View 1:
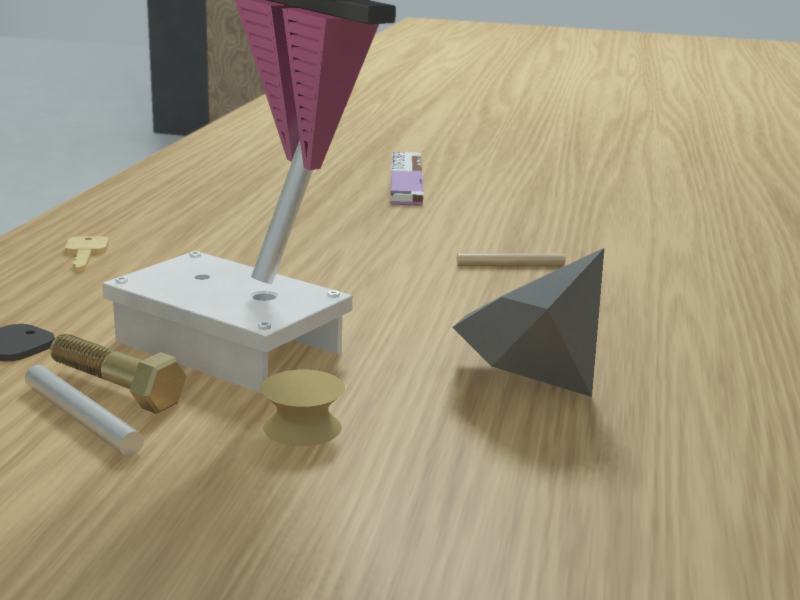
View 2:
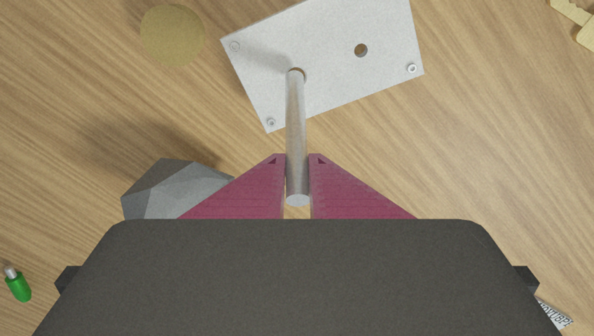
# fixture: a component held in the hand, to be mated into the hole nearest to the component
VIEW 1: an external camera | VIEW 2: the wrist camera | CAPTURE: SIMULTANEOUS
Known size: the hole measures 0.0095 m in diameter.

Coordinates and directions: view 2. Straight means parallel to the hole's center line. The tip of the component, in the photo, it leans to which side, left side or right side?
left
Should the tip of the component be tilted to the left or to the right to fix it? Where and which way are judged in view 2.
The tip should be tilted to the right.
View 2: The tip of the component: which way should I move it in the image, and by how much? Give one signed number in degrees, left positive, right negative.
-2°
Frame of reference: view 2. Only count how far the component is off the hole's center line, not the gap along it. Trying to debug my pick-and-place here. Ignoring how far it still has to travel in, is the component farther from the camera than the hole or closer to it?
Closer
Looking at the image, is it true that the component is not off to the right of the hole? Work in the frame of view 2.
Yes
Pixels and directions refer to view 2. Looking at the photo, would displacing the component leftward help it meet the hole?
No
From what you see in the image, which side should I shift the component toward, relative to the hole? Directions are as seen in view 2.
The right
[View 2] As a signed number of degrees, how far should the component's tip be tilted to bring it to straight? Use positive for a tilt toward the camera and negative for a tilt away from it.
-23°
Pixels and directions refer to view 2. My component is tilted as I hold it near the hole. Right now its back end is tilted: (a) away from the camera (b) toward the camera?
a
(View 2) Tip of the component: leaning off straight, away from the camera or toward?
Toward
